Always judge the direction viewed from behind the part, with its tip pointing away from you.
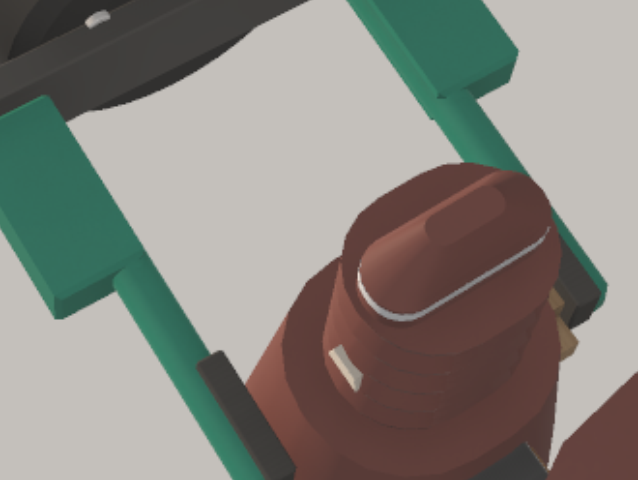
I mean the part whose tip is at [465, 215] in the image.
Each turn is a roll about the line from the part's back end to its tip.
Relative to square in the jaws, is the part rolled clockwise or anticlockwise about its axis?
clockwise

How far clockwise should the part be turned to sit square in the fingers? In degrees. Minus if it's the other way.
-2
